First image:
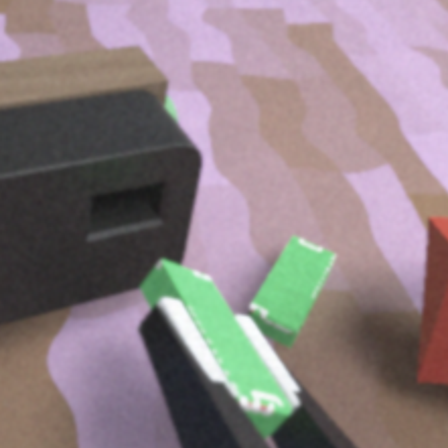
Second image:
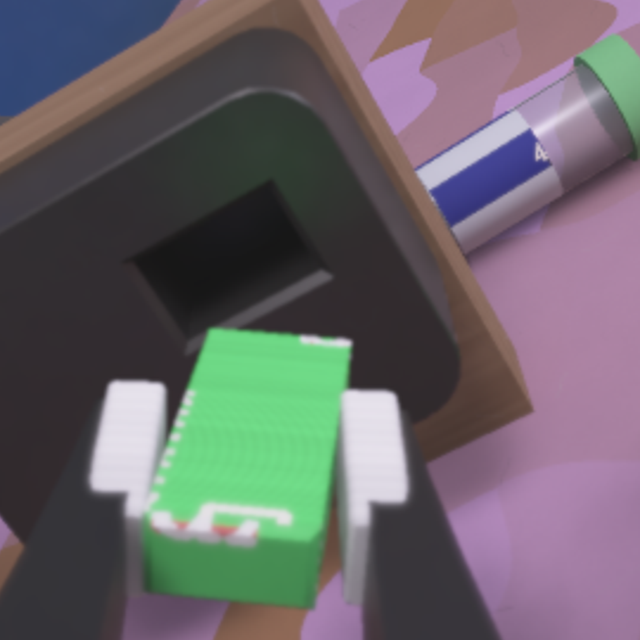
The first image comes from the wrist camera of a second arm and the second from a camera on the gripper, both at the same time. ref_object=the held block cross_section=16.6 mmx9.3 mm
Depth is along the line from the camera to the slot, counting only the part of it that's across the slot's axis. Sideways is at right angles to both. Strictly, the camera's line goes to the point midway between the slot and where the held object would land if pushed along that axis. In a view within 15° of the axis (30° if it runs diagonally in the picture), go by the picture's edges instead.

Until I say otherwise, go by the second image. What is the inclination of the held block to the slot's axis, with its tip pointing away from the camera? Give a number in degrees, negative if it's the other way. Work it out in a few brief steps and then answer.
If it were straight, the held block would be seen about 28° from end-on
It's seen about 26° from end-on
Its tail end leans 28 - 26 = 2° closer to the camera, so its tip points farther from the camera
Final answer: 2

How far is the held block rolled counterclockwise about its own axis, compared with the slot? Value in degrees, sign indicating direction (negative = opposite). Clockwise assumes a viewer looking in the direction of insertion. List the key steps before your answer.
Across its tip, its midline runs from x=219, y=361 to x=340, y=372
Matched to the slot, that would run from x=227, y=391 to x=332, y=341
So it's rolled about 33° clockwise
Final answer: -33

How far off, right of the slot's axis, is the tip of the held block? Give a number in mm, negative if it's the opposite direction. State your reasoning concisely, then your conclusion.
Tip at x=279, y=367, slot at x=227, y=270
Gap along the axis ≈ 21.0 mm
Pushed straight in, it lands at x=278, y=291
Its miss has a component of 52.2 px right
Scale that way ≈ 7.59 px/mm
Offset = 52.2 / 7.59 = 6.9 mm
Final answer: 6.9

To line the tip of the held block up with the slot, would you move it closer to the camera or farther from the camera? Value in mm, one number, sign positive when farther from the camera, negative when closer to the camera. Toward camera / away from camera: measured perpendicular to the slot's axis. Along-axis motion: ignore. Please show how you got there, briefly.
The second image: tip at x=279, y=367, slot at x=227, y=270
The first image: tip at x=173, y=279, slot at x=128, y=211
Let g be the gap along the axis, d the offset away from the second image's camera, and s the offset to the right in the second image
s ≈ 6.9 mm
In the second image it looks 11.1 mm out along the axis: 0.42 g + 0.91 d - 0.04 s = 11.1
In the first image it looks 20.6 mm out along the axis: 0.75 g + 0.34 d + 0.57 s = 20.6
Solving: g = 20.9 mm, d = 2.8 mm
Final answer: -2.8

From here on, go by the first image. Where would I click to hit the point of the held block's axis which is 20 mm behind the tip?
x=206, y=337

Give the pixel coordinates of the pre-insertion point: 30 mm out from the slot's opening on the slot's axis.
x=177, y=293

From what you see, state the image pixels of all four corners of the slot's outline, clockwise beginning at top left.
x=93, y=199, x=166, y=184, x=160, y=221, x=90, y=237

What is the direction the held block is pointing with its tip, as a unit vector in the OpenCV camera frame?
[-0.33, -0.51, 0.80]

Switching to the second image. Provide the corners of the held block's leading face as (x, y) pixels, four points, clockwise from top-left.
x=219, y=333, x=342, y=344, x=338, y=399, x=218, y=388

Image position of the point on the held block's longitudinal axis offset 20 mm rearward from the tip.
x=259, y=447

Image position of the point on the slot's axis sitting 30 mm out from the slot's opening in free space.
x=219, y=380

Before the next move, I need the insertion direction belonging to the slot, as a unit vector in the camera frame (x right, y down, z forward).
[0.00, -0.52, 0.86]

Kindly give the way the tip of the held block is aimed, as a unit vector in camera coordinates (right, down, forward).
[0.11, -0.48, 0.87]

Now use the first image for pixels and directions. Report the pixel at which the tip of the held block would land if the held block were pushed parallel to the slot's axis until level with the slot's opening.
x=140, y=224

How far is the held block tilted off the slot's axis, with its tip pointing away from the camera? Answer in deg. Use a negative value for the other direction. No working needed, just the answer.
7
